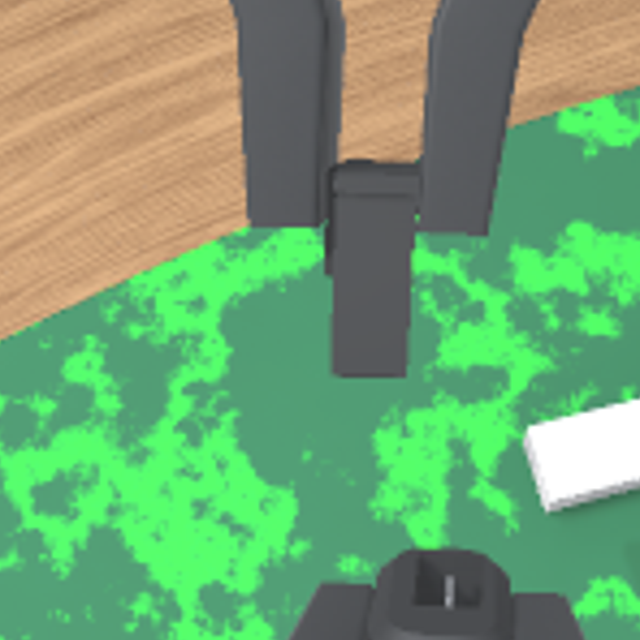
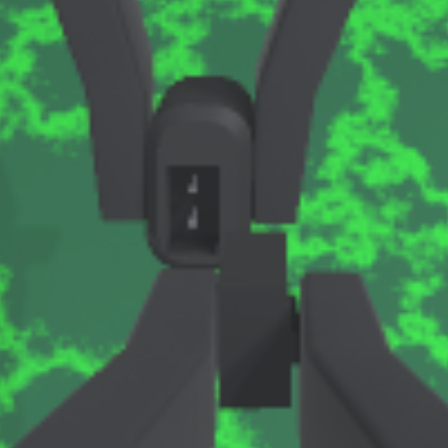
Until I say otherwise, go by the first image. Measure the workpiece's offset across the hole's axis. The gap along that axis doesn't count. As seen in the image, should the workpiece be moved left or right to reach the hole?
Right

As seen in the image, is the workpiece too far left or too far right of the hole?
Too far left
